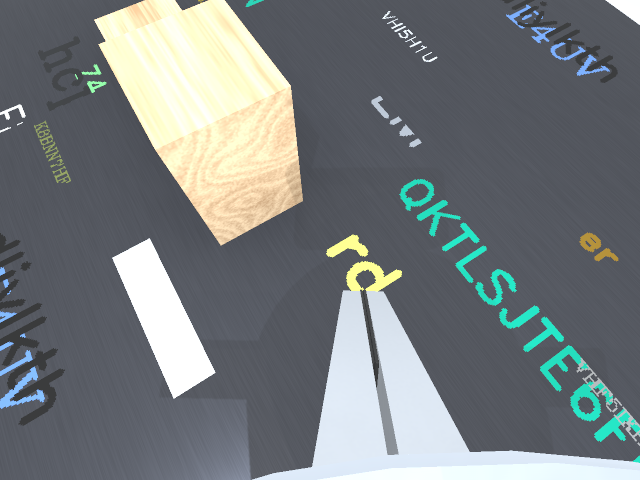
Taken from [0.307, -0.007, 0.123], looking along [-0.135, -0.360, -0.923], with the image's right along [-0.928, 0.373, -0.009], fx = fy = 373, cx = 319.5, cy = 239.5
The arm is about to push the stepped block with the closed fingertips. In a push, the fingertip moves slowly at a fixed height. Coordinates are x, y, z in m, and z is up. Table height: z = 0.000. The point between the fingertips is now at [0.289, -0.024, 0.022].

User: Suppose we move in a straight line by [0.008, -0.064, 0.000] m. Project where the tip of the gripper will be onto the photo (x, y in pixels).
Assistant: [261, 136]

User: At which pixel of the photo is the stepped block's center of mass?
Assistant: [201, 112]

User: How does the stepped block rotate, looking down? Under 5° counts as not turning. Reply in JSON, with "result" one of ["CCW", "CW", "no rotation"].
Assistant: {"result": "CCW"}

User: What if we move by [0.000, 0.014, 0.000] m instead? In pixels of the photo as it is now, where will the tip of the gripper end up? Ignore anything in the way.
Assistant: [385, 352]

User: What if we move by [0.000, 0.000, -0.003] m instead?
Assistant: [361, 307]
